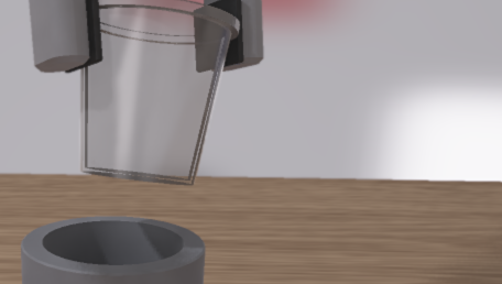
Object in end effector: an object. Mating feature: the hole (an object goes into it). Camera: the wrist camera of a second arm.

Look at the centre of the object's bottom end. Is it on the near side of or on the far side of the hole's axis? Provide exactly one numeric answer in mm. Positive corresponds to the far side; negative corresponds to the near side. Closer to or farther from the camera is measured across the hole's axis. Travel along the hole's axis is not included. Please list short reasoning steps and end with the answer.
Bottom at [136, 177], hole at [113, 240]
Gap along the axis ≈ 14.2 mm
Pushed straight in, it lands at [135, 236]
Its miss has a component of 4.1 px to the far side
Scale that way ≈ 1.31 px/mm
Offset = 4.1 / 1.31 = 3.1 mm
So: 3.1
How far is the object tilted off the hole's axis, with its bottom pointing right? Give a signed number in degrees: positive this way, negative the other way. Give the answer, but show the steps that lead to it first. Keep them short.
Bottom at [136, 177]
30 mm back along its center line: [153, 44]
If it were straight, that would be at [140, 41]
The difference has a component of 13.9 px right
At about 4.56 px/mm, that's 13.9 / 4.56 = 3.0 mm
Its top leans asin(3.0 / 30) = 6° that way, so its bottom points left
So: -6
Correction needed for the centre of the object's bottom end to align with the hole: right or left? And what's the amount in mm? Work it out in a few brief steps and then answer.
Bottom at [136, 177], hole at [113, 240]
Gap along the axis ≈ 14.2 mm
Pushed straight in, it lands at [135, 236]
Its miss has a component of 22.2 px right
Scale that way ≈ 4.28 px/mm
Offset = 22.2 / 4.28 = 5.2 mm
So: Left, 5.2 mm
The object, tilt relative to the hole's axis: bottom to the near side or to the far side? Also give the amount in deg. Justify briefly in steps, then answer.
If it were straight, the object would be seen about 78° from end-on
It's seen about 88° from end-on
Its top leans 88 - 78 = 10° to the far side, so its bottom points to the near side
So: Near side, 10°
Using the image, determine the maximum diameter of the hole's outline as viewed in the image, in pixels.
142 px
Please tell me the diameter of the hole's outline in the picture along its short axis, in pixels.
44 px
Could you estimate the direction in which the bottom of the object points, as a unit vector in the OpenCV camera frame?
[-0.12, 0.99, 0.12]
